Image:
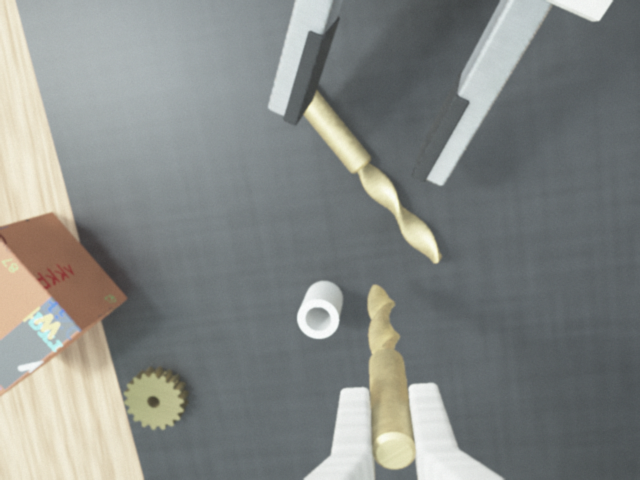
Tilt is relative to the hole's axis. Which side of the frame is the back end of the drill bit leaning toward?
Right
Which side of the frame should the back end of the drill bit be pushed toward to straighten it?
Left
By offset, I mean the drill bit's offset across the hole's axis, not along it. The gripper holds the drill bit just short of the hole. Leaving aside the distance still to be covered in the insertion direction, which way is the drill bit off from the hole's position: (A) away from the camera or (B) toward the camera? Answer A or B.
B
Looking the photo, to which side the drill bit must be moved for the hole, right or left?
Left
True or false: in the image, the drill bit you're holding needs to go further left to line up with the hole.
True
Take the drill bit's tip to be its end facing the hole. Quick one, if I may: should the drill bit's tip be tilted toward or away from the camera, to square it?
Away
